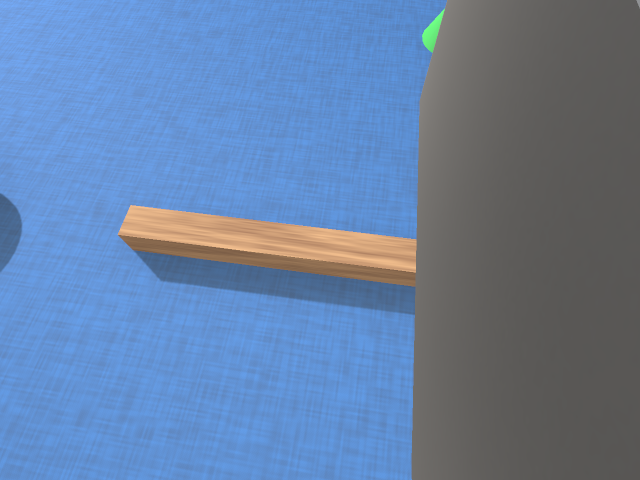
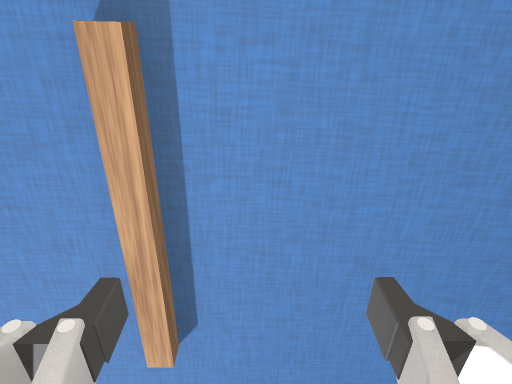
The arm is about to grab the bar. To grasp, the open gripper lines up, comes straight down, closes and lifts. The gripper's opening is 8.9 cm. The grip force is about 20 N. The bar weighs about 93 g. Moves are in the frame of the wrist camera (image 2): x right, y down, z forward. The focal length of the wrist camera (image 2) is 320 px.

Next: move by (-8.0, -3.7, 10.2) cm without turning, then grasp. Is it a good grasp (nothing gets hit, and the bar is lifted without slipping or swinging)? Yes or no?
Yes

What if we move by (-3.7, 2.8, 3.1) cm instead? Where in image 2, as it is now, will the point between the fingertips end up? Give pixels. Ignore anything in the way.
(170, 334)

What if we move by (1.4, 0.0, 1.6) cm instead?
(283, 283)

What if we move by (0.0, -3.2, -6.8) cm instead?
(237, 230)

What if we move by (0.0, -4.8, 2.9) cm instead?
(250, 169)

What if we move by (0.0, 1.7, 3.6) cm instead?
(250, 306)

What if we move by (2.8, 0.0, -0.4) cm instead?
(326, 299)
